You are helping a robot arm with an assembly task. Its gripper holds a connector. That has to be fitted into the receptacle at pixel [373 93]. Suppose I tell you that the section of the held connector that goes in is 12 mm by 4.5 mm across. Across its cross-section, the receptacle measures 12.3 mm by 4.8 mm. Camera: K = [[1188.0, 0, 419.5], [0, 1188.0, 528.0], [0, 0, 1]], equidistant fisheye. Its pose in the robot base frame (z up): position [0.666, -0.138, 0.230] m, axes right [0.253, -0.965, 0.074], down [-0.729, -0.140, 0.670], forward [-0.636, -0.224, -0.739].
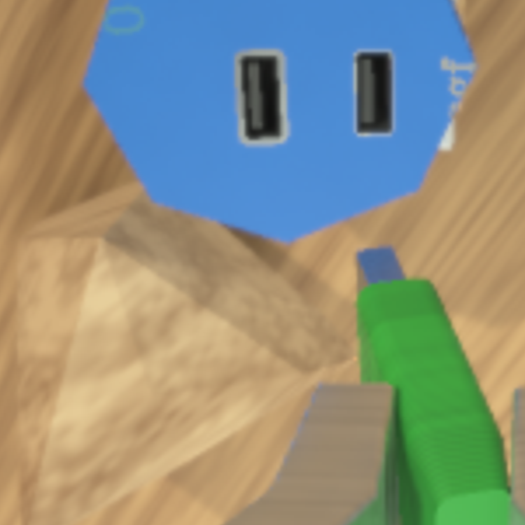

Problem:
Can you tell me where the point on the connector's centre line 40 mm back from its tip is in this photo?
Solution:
[459, 513]
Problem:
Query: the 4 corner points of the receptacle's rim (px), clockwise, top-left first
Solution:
[355, 53], [391, 52], [391, 132], [357, 133]
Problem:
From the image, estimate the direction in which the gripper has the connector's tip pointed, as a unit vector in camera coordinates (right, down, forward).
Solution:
[-0.22, -0.67, 0.71]
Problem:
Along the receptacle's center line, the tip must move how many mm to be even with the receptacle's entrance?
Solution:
35.9 mm
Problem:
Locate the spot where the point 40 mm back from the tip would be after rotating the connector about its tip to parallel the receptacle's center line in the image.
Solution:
[395, 514]
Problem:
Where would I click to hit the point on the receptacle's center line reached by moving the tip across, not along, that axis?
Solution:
[386, 206]
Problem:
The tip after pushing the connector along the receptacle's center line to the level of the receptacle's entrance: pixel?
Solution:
[365, 164]
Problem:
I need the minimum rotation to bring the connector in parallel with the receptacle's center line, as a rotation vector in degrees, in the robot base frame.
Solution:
[-9, -1, 0]
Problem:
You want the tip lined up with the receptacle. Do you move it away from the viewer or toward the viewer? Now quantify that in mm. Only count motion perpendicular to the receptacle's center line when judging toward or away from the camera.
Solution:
toward, 11.0 mm
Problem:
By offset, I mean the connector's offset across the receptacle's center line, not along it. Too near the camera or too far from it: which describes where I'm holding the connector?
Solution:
Too far from it.
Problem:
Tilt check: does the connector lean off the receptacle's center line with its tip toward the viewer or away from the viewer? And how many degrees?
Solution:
toward, 2 degrees
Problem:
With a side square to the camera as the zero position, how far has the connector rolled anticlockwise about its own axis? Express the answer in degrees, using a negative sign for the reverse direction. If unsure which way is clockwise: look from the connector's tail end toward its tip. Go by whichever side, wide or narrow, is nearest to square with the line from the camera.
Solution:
-15
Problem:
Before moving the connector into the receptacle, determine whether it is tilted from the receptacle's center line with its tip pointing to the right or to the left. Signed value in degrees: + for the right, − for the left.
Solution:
-9
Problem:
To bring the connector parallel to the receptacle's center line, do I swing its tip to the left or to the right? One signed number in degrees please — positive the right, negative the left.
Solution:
9
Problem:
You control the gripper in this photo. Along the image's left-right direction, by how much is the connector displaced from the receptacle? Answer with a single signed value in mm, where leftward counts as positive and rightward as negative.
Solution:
+2.2 mm
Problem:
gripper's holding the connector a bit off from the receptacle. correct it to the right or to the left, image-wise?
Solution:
to the right
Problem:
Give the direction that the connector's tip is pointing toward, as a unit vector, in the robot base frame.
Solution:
[-0.02, 0.15, -0.99]
